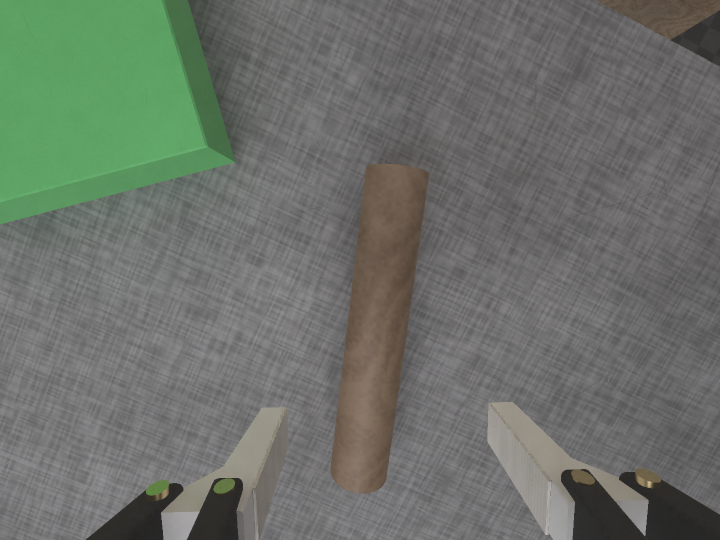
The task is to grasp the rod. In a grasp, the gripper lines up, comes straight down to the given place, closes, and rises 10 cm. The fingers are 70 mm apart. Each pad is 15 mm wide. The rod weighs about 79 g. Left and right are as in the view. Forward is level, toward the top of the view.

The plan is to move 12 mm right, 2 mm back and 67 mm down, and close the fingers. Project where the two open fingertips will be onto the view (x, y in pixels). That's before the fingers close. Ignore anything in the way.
(333, 357) and (459, 354)

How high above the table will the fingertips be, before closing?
11 mm

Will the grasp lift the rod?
Yes

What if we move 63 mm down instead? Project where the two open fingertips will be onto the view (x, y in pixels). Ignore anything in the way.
(312, 357) and (441, 354)

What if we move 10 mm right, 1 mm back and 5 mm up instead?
(313, 438) and (521, 433)

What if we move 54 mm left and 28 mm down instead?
(174, 389) and (337, 385)

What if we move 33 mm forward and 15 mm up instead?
(274, 350) and (513, 345)

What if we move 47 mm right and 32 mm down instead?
(407, 383) and (563, 380)

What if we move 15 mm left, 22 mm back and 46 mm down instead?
(277, 414) and (419, 411)

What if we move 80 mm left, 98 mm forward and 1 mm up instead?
(18, 133) and (246, 130)
